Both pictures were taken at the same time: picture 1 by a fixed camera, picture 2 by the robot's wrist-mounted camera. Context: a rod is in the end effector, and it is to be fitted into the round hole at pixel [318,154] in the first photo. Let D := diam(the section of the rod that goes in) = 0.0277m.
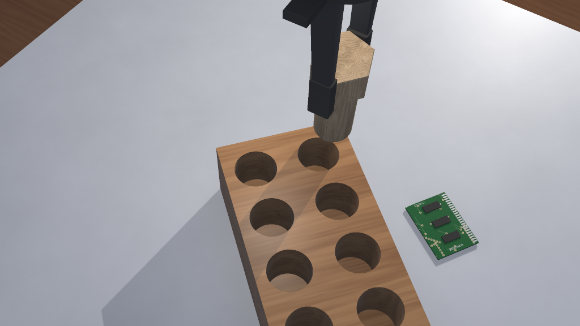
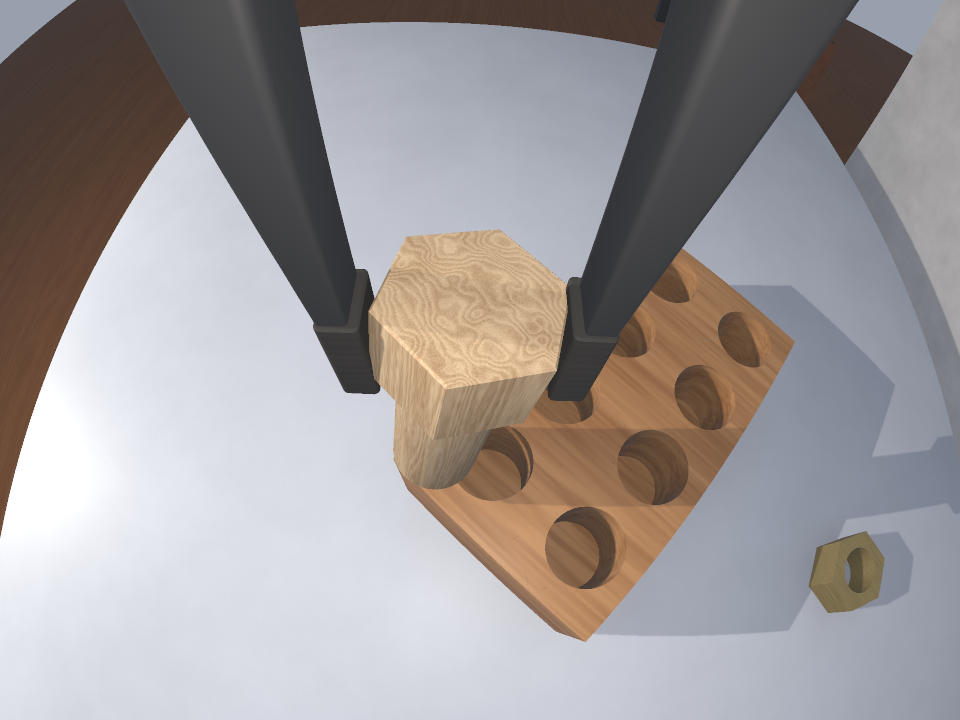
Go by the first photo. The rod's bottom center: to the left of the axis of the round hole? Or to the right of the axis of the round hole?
Right
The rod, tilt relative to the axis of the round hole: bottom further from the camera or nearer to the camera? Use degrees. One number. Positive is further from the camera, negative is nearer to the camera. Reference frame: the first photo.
+9
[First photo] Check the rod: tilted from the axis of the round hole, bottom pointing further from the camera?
Yes
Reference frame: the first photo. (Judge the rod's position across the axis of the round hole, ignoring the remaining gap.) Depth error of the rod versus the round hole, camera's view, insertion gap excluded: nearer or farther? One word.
farther
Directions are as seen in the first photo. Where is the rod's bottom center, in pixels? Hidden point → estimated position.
[332, 125]
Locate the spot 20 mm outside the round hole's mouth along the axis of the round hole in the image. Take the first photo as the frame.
[320, 137]
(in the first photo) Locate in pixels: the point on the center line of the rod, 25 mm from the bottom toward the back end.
[335, 106]
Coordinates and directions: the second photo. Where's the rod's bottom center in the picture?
[434, 450]
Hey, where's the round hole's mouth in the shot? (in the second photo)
[492, 460]
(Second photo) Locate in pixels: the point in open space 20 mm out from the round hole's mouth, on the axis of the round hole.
[496, 443]
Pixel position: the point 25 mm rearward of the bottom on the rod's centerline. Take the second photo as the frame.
[442, 420]
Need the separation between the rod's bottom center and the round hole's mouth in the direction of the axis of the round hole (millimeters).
11.0
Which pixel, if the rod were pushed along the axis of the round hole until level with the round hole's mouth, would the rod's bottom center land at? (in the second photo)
[435, 458]
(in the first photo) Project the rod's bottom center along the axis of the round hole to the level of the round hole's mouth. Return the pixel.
[331, 134]
